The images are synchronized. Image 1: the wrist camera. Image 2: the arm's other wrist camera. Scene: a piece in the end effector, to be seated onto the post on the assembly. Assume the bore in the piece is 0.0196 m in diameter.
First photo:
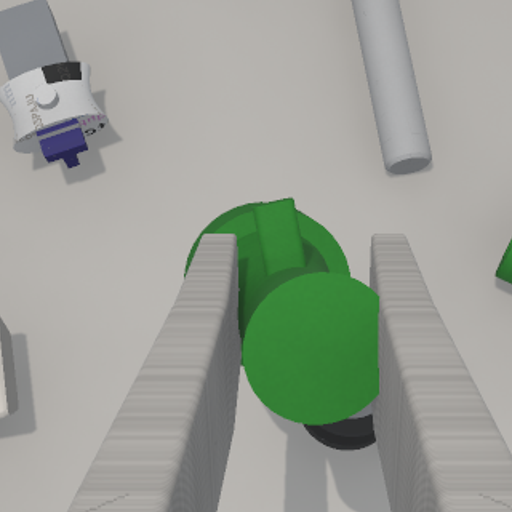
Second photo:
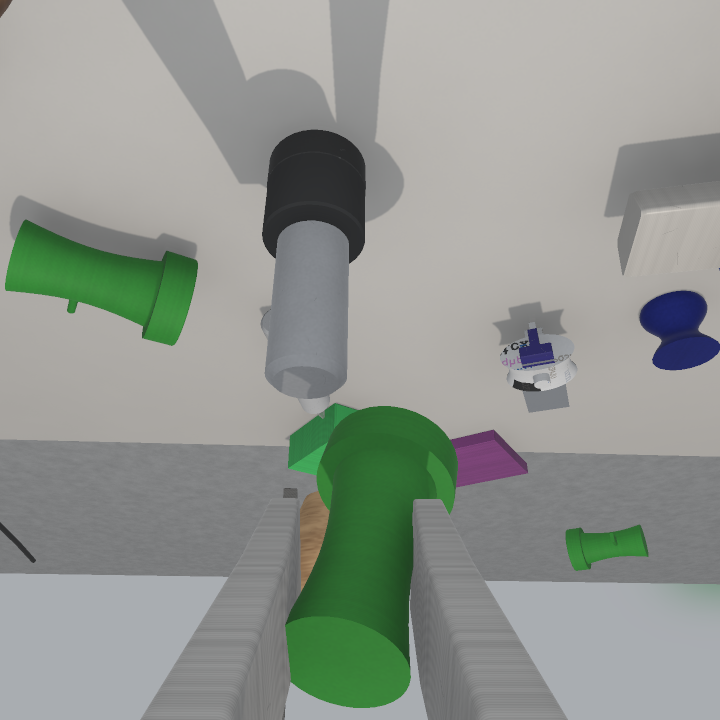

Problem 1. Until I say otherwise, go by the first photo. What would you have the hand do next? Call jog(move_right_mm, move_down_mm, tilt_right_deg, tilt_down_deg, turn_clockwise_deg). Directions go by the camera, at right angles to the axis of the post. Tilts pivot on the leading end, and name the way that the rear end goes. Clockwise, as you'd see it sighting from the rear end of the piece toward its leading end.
jog(18.9, 8.4, -12, -27, 0)
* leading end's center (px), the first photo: (262, 280)
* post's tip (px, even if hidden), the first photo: (361, 342)
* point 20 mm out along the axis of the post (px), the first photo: (367, 317)
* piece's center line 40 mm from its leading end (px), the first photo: (306, 333)
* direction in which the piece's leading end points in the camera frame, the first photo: [-0.20, -0.23, 0.95]
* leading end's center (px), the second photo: (391, 459)
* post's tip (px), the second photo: (305, 383)
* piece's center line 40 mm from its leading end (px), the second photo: (353, 613)
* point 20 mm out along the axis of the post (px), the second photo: (300, 469)
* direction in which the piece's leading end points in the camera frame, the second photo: [0.20, -0.50, 0.85]
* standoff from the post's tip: 14.3 mm
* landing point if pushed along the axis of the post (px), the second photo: (390, 401)
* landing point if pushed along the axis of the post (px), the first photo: (265, 300)
